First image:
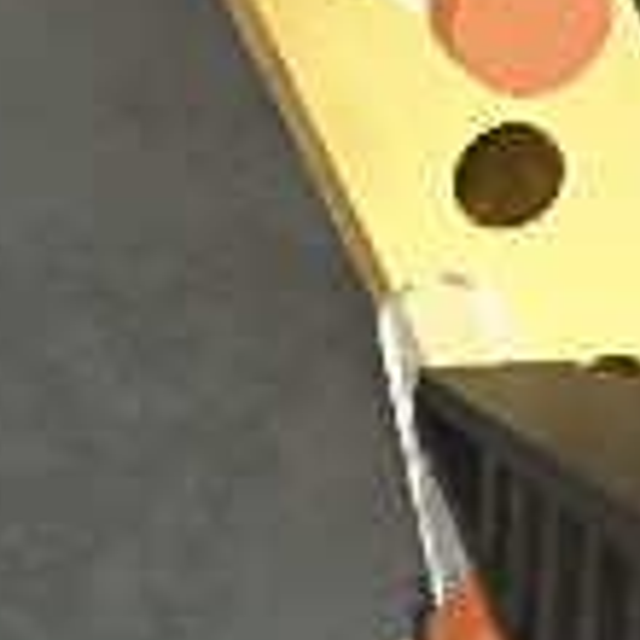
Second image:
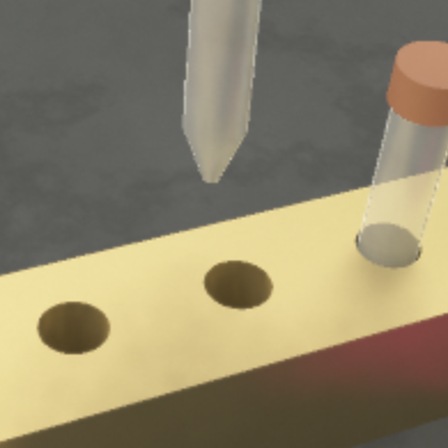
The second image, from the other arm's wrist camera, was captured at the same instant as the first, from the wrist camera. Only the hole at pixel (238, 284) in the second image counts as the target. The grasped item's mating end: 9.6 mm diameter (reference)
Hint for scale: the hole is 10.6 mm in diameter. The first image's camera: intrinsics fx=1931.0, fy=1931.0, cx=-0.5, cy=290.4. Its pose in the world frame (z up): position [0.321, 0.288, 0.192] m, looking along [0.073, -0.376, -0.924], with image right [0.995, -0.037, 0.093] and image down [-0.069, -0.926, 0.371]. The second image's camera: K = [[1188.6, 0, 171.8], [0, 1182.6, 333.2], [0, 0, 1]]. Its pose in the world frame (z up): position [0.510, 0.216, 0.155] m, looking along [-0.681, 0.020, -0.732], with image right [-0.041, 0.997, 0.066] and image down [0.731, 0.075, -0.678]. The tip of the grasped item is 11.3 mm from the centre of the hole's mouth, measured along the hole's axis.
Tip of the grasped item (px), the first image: (427, 285)
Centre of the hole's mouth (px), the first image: (508, 177)
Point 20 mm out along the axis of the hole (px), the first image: (590, 254)
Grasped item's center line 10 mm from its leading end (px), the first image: (440, 333)
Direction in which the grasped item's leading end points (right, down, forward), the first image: [0.09, -0.39, 0.92]
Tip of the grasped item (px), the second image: (210, 178)
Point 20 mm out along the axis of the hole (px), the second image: (253, 183)
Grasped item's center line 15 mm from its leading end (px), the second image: (218, 87)
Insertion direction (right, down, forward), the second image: [-0.07, 0.68, 0.73]
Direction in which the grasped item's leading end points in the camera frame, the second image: [-0.06, 0.80, 0.59]
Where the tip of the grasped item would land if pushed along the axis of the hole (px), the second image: (204, 234)
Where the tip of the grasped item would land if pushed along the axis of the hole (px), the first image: (390, 240)
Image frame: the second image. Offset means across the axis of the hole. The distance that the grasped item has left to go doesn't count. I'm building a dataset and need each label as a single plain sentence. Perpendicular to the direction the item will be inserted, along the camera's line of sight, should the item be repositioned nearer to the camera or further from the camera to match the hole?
It should be repositioned nearer to the camera.
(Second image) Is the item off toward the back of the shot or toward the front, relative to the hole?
Toward the back
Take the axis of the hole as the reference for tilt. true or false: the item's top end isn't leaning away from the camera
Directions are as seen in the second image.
false
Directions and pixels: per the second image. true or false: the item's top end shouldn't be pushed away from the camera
true
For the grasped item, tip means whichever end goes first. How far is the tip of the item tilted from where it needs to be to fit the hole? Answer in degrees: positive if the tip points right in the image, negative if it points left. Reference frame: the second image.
+1.7°
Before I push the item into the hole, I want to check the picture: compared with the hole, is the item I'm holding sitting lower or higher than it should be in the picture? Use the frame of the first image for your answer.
lower
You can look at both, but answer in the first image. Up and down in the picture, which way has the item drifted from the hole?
Down
